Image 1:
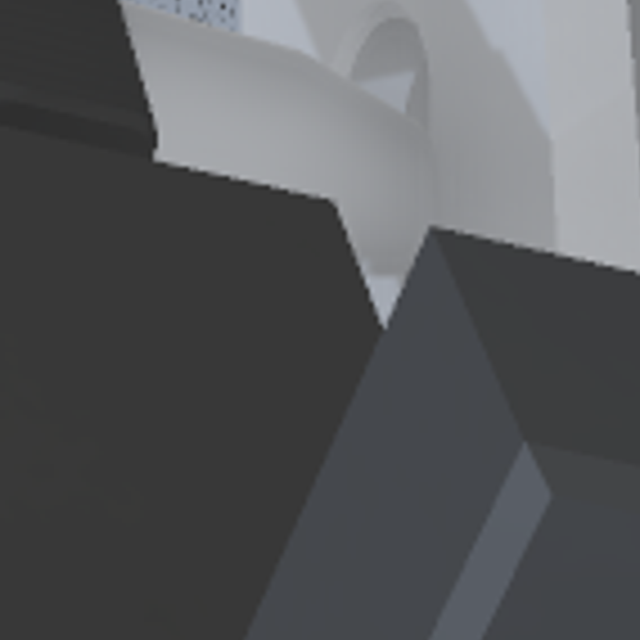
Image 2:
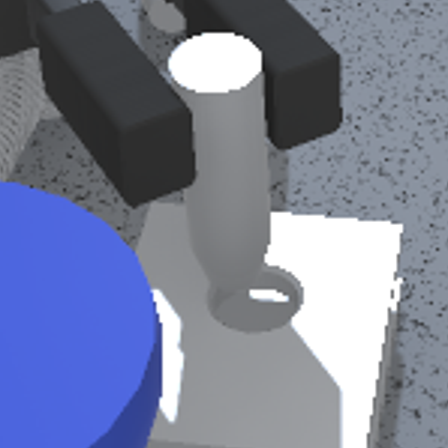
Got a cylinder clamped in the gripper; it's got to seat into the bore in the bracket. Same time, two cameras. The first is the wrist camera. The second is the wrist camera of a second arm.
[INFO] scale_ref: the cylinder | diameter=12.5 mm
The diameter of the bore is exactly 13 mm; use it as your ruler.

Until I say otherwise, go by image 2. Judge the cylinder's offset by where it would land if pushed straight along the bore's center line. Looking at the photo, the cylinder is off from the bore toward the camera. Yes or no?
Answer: No

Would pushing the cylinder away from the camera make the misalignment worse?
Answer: Yes

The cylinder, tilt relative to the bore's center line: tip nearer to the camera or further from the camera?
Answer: further

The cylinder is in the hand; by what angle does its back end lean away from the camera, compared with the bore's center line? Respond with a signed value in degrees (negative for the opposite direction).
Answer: -3
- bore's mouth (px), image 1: (372, 126)
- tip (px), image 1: (402, 197)
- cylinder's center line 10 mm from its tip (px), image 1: (237, 150)
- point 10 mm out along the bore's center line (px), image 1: (214, 90)
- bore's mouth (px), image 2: (255, 296)
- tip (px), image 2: (233, 269)
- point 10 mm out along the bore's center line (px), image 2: (253, 248)
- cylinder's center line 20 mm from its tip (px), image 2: (225, 175)
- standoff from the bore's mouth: 0.4 mm
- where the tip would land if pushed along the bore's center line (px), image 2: (233, 271)
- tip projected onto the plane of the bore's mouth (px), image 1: (408, 198)
